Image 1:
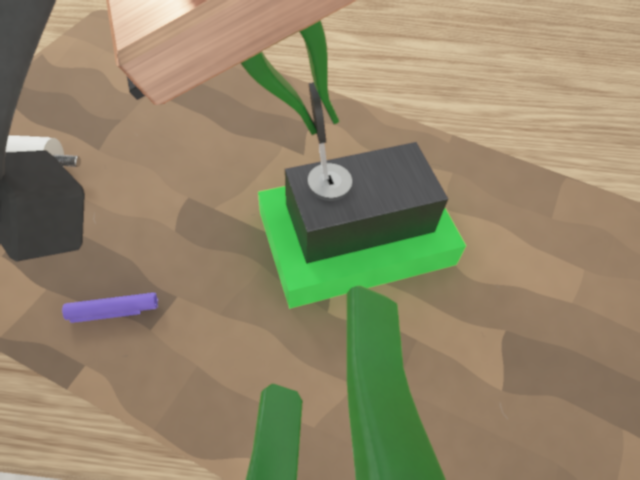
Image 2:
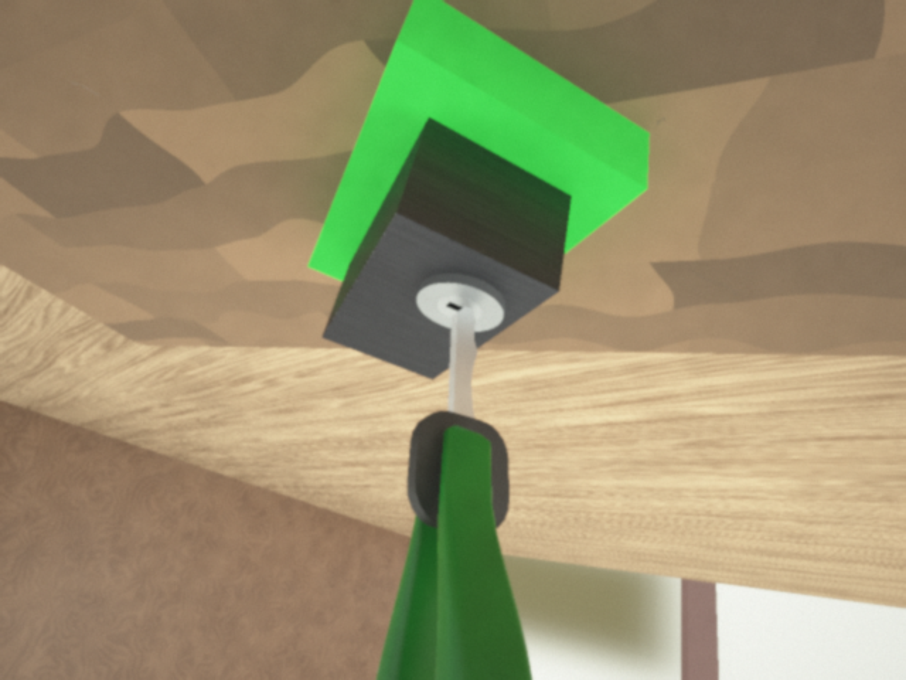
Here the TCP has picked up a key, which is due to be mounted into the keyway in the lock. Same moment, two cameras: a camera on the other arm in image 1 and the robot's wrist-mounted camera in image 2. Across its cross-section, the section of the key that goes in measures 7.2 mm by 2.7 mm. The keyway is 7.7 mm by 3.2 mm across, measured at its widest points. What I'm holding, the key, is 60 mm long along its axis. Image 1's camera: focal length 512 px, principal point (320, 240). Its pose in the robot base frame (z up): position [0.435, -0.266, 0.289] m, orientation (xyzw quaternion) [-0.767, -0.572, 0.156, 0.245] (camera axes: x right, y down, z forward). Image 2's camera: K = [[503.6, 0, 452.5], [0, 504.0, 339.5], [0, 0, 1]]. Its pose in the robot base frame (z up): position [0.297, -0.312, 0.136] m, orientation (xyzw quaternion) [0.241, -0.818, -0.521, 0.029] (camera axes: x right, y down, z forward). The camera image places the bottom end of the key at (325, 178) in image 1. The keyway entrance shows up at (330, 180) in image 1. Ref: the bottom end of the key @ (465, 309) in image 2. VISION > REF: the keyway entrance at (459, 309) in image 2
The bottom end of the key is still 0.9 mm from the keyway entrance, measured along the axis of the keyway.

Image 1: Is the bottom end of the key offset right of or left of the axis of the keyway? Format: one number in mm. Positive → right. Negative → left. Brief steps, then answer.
Tip at (325, 178), keyway at (330, 180)
Gap along the axis ≈ 0.9 mm
Pushed straight in, it lands at (325, 179)
Its miss has a component of 4.3 px left
Scale that way ≈ 1.72 px/mm
Offset = 4.3 / 1.72 = 2.5 mm
Answer: -2.5

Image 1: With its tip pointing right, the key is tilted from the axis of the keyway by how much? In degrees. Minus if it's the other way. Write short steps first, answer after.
Tip at (325, 178)
50 mm back along its center line: (316, 106)
If it were straight, that would be at (330, 113)
The difference has a component of 14.7 px left
At about 1.99 px/mm, that's 14.7 / 1.99 = 7.4 mm
Its back end leans asin(7.4 / 50) = 9° that way, so its tip points right
Answer: 9

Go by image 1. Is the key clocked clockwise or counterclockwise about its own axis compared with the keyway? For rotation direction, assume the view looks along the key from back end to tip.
Clockwise

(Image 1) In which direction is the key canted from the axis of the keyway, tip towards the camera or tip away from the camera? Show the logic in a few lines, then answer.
If it were straight, the key would be seen about 41° from end-on
It's seen about 46° from end-on
Its back end leans 46 - 41 = 5° away from the camera, so its tip points towards the camera
Answer: Towards

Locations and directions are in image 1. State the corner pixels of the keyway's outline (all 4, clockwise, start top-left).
(325, 175), (330, 174), (334, 184), (329, 185)

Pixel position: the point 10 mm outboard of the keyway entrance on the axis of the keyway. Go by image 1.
(331, 168)

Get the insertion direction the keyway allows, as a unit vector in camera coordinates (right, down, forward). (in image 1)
[-0.04, 0.55, 0.83]

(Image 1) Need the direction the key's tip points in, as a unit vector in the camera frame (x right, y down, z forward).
[0.10, 0.63, 0.77]

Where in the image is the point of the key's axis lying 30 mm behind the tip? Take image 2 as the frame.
(462, 408)

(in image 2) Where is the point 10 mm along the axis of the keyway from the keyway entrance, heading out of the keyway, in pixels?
(452, 338)

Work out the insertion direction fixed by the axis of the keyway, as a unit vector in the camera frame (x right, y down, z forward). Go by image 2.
[0.20, -0.87, 0.45]

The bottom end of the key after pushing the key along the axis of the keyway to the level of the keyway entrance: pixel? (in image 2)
(465, 306)

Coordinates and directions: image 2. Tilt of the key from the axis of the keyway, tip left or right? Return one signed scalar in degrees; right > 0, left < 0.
-9

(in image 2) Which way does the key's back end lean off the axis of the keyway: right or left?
Right
